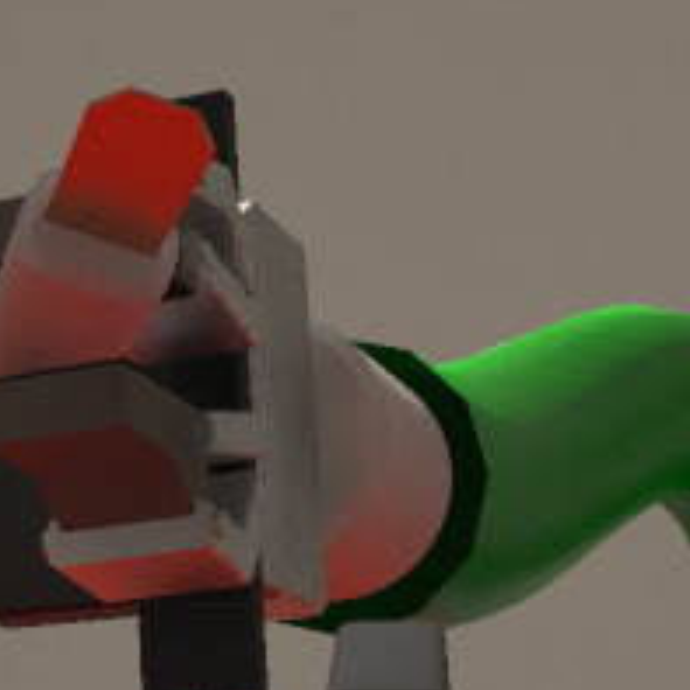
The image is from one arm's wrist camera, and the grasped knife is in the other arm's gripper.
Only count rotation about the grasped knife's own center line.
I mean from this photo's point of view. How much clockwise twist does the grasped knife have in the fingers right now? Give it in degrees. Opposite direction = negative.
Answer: +18
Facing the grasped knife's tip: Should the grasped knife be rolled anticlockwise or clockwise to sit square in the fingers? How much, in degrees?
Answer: 18° anticlockwise
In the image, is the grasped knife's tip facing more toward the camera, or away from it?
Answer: toward
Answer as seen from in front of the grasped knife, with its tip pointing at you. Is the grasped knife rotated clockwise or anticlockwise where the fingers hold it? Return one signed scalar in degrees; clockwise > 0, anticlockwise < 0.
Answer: +18
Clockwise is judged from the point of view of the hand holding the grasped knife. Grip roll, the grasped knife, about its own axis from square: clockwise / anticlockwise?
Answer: anticlockwise
